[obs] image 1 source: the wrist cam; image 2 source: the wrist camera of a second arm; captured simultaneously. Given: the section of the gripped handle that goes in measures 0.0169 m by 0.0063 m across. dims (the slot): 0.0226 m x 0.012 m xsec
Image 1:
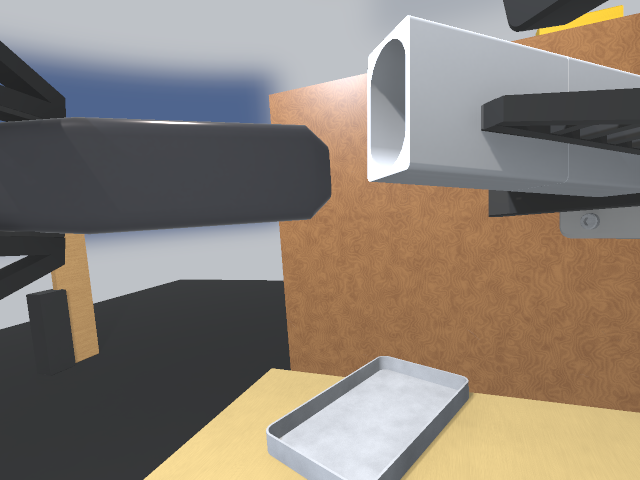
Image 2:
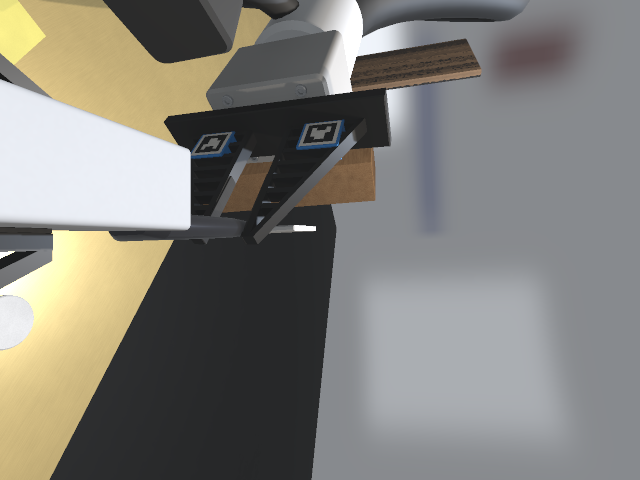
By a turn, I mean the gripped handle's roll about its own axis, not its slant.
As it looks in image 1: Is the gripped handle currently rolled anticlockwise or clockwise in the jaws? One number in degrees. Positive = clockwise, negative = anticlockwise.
+2
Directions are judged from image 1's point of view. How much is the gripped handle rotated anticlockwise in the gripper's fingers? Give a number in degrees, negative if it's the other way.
-2
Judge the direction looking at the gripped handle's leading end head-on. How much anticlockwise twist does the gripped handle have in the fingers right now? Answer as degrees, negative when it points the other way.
+2
